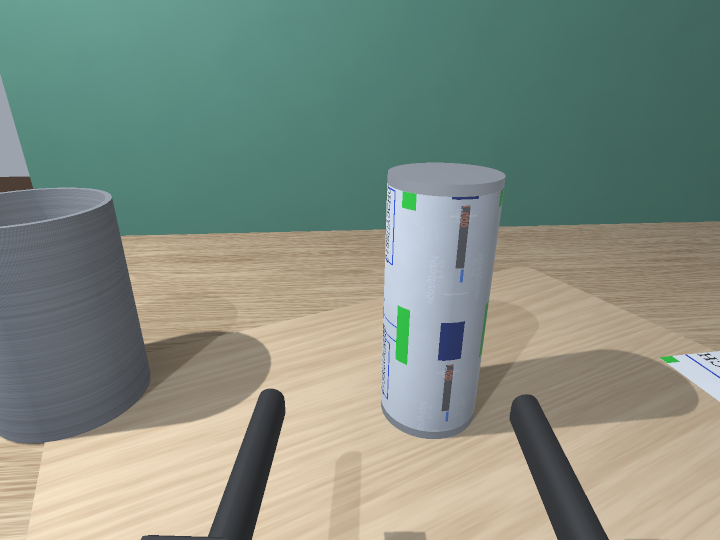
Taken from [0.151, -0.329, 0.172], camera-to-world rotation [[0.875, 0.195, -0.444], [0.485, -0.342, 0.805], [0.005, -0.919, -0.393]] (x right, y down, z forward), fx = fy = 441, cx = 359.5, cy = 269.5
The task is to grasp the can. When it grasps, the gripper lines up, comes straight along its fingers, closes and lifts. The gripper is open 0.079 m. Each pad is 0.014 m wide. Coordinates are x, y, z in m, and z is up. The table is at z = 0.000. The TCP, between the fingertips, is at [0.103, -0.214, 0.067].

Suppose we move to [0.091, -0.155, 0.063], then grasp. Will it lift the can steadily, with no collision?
No

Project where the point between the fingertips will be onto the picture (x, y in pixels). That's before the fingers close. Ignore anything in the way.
[425, 331]

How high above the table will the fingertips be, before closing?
0.063 m

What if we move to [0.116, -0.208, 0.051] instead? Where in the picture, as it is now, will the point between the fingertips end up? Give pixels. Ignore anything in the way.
[437, 445]

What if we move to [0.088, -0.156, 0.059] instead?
[419, 339]

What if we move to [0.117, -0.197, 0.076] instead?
[454, 372]

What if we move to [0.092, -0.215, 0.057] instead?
[369, 421]

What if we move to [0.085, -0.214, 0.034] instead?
[354, 459]

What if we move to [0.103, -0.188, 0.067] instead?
[424, 368]

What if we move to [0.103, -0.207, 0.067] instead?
[405, 395]

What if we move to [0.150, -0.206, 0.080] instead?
[549, 407]
